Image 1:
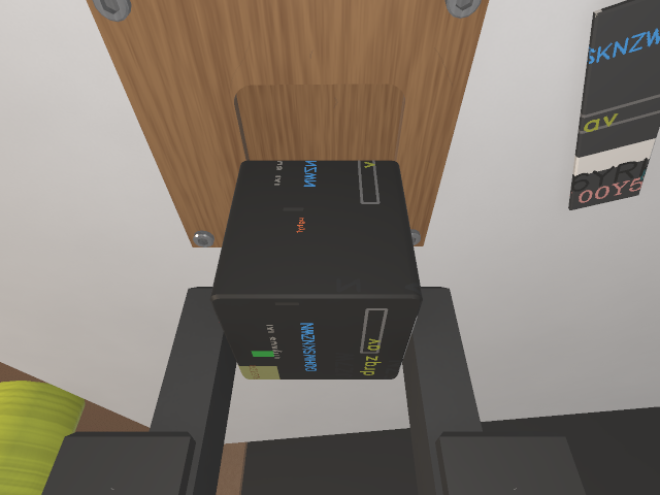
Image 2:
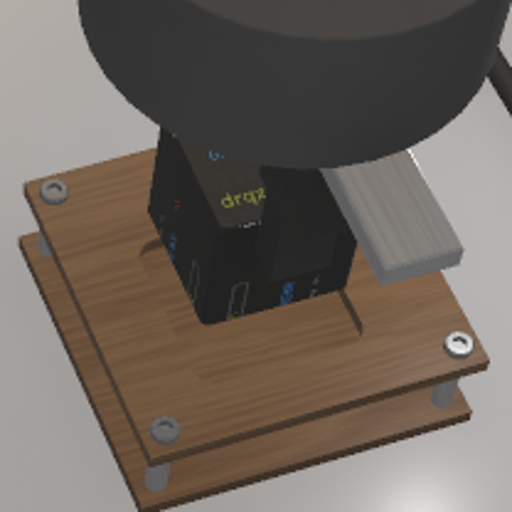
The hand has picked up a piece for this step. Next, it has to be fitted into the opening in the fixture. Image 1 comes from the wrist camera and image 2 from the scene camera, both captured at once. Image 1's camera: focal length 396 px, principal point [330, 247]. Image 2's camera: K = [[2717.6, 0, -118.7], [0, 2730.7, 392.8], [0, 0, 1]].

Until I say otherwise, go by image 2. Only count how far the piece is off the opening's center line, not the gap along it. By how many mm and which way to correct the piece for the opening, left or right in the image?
3.0 mm right

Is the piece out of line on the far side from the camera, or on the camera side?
On the camera side, 2.1 mm.

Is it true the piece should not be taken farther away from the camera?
No

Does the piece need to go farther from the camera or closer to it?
Farther from the camera, by 2.1 mm.
